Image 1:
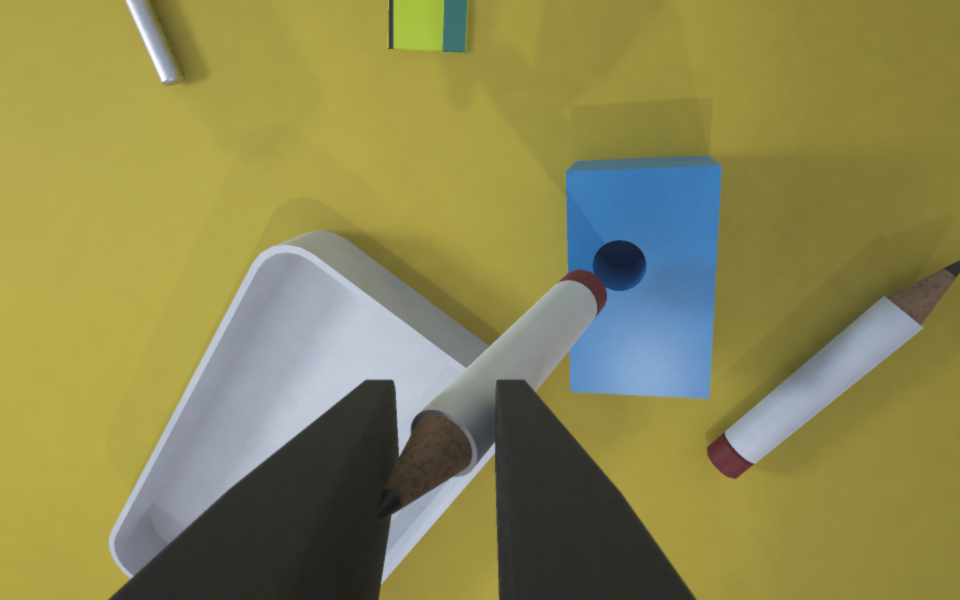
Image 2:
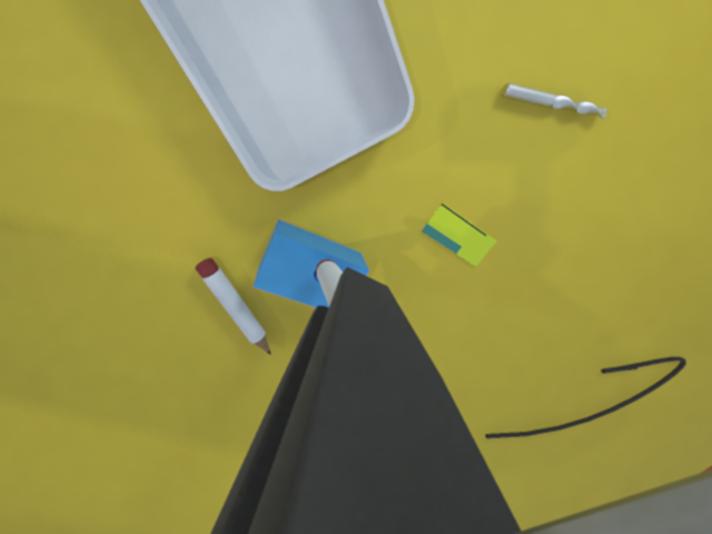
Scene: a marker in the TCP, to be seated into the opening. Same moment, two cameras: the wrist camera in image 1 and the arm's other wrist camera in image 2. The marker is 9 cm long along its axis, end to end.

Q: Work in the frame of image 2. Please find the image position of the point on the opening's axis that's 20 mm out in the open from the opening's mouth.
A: (327, 290)
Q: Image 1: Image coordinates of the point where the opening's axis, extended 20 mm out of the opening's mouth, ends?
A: (616, 287)
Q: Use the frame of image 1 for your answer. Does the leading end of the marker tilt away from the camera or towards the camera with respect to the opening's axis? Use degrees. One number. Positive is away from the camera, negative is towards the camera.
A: -7.5
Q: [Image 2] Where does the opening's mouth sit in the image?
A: (324, 274)
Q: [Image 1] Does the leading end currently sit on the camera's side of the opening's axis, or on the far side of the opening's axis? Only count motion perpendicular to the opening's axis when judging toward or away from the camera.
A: far side
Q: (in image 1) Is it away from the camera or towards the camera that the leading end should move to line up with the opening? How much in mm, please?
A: towards, 5.5 mm
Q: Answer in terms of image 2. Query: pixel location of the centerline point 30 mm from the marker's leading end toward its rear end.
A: (333, 281)
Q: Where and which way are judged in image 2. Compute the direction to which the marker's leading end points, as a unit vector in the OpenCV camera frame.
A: [-0.18, -0.16, 0.97]
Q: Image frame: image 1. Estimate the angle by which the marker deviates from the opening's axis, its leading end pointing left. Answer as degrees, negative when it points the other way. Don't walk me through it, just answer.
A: -13.1
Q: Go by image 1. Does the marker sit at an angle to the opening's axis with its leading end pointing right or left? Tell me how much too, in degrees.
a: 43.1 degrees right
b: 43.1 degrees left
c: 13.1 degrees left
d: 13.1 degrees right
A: d
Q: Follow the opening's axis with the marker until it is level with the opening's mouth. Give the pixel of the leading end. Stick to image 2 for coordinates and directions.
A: (324, 261)
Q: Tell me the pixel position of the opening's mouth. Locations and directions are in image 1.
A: (619, 265)
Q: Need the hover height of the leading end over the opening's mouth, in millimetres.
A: 11.5 mm
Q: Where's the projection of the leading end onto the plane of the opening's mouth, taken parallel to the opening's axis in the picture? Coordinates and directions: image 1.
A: (587, 279)
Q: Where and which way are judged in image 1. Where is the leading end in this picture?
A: (583, 291)
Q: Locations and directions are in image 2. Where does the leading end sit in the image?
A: (326, 269)
